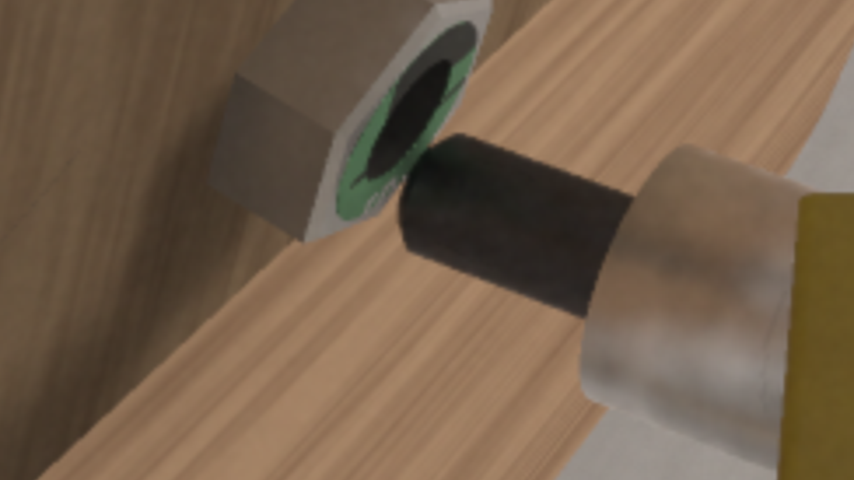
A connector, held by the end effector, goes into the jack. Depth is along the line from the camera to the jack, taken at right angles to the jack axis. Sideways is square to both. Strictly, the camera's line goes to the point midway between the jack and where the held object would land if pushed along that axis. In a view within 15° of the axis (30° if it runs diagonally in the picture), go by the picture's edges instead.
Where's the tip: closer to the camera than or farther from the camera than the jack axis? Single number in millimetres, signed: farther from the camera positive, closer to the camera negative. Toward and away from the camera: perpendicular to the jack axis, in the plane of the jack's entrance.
+5.6
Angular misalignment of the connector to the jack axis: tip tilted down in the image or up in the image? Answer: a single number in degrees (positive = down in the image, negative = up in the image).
+10
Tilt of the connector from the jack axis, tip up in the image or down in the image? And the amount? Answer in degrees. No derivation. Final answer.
10 degrees down
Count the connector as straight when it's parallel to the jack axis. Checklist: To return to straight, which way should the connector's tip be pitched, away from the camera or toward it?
The tip should be pitched 9° toward the camera.
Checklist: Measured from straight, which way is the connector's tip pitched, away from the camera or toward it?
The tip is pitched 9° away from the camera.
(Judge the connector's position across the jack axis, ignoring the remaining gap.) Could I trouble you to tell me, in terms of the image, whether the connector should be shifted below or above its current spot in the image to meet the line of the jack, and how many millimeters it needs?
Above, 2.1 mm
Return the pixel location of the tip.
[421, 186]
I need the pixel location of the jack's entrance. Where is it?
[408, 119]
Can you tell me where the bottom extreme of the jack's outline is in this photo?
[367, 180]
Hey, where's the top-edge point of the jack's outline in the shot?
[448, 60]
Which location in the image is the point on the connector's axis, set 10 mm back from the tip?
[623, 262]
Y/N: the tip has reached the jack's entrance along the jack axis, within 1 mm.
Yes
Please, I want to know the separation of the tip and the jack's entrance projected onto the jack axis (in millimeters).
0.6
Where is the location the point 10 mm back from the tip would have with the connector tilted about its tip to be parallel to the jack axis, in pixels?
[612, 303]
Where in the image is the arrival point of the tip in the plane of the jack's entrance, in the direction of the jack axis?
[410, 179]
